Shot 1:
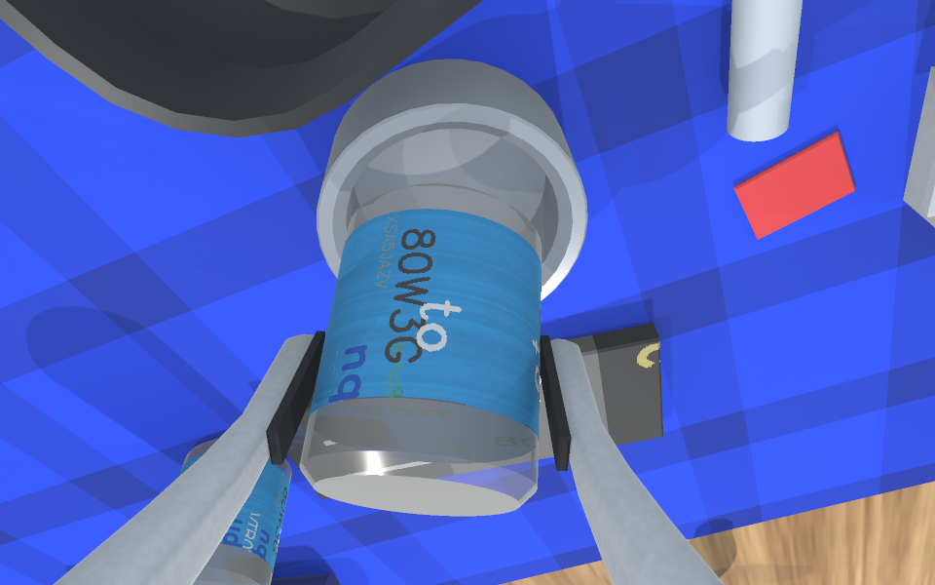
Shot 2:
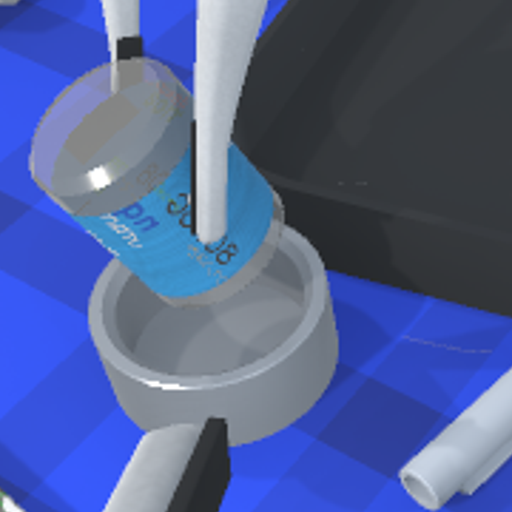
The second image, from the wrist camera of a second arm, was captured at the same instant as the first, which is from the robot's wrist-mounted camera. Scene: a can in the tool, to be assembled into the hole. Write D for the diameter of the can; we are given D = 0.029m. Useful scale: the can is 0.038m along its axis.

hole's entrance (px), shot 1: x=453, y=234
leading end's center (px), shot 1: x=445, y=236
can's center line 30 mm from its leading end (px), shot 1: x=424, y=430
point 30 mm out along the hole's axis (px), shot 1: x=461, y=366
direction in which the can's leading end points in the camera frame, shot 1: [0.07, -0.87, 0.48]
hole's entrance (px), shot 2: x=208, y=294
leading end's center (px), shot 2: x=222, y=248
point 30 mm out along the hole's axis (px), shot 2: x=174, y=178
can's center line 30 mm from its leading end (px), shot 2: x=125, y=149
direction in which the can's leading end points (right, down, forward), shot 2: [0.38, 0.51, 0.77]
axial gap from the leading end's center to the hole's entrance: 8 mm
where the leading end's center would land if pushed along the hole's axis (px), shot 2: x=229, y=277
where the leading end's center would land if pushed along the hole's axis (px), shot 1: x=444, y=207

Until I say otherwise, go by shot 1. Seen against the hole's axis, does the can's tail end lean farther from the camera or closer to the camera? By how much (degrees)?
farther, 20.9 deg

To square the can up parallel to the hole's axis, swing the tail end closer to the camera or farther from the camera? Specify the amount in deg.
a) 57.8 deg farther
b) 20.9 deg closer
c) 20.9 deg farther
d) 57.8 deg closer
b

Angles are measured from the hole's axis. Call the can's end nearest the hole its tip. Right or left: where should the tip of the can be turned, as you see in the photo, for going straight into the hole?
left

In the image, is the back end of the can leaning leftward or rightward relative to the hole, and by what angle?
Leftward, 7.5°

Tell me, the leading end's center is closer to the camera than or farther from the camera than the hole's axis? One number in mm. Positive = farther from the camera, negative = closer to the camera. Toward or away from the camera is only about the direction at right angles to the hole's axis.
-5

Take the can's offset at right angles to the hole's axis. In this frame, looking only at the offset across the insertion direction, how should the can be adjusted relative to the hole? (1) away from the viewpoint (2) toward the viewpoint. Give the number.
1

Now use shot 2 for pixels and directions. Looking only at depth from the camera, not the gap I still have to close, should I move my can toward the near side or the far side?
Toward the near side.
